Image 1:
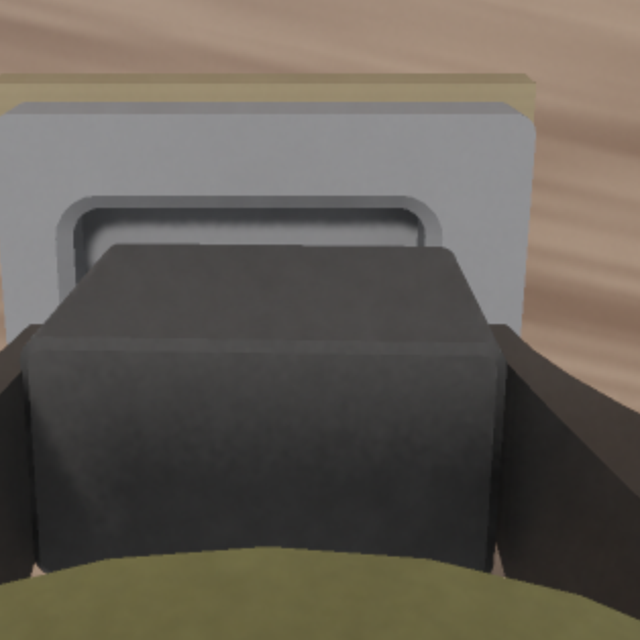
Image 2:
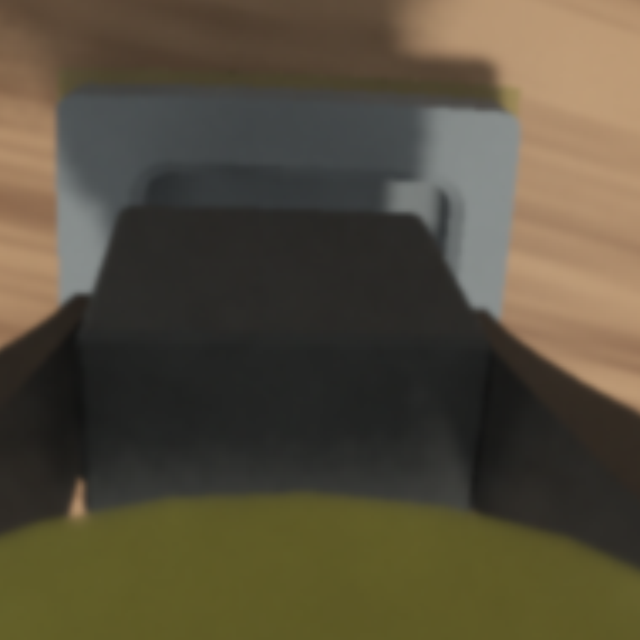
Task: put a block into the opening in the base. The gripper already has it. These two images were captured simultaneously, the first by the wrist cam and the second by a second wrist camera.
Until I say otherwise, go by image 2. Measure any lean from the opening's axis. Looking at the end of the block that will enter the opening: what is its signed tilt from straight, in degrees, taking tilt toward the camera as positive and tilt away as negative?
2°
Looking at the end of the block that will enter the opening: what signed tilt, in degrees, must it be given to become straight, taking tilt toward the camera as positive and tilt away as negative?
-2°
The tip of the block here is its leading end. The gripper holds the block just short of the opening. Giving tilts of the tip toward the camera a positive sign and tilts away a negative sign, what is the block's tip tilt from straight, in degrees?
+2°
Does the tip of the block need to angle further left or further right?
Further right
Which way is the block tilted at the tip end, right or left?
Left
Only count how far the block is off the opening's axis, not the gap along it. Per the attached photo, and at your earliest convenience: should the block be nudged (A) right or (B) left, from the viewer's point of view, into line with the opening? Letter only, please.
A
